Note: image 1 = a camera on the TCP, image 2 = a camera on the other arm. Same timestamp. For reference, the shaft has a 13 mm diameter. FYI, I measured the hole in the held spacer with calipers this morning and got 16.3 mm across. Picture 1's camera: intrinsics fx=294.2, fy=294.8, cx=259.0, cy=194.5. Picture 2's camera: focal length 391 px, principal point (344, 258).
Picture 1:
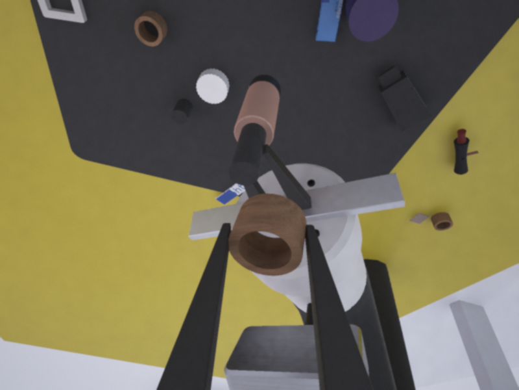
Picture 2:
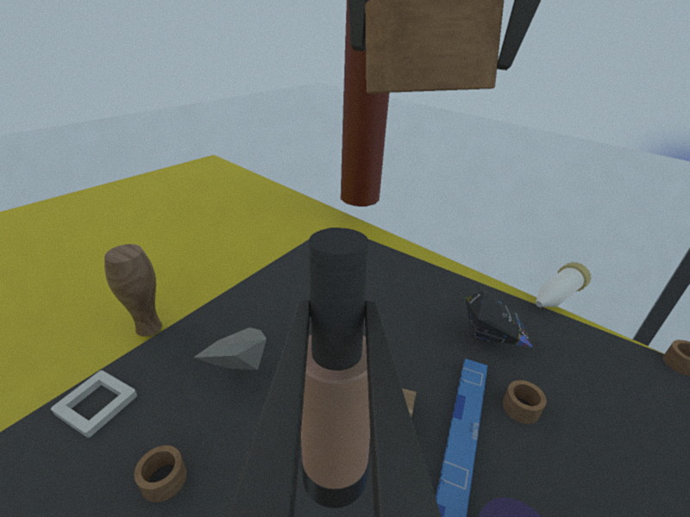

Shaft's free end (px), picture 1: (243, 174)
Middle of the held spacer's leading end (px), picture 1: (272, 220)
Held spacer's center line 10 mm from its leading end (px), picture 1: (266, 241)
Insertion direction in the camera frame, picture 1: [0.12, -0.67, 0.73]
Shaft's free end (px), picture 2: (338, 240)
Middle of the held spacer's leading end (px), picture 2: (428, 91)
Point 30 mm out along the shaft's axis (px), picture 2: (341, 90)
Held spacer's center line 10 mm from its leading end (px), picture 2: (431, 28)
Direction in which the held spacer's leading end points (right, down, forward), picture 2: [0.04, 0.92, 0.39]
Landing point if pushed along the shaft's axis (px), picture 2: (411, 240)
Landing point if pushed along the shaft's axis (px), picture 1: (278, 165)

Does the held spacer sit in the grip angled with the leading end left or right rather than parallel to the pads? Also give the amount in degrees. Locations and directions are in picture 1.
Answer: Right, 10°

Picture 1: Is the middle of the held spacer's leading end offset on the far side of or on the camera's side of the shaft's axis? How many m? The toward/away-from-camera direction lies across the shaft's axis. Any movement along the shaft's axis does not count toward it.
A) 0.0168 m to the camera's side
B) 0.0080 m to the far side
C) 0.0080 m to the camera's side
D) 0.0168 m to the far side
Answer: C

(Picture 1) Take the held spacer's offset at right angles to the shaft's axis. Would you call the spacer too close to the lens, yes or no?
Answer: Yes

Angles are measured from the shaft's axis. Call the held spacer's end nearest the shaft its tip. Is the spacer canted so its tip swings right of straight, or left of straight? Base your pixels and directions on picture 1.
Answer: Right

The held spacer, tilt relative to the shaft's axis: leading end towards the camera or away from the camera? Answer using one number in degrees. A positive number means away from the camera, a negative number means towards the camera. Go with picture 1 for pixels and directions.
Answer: 4
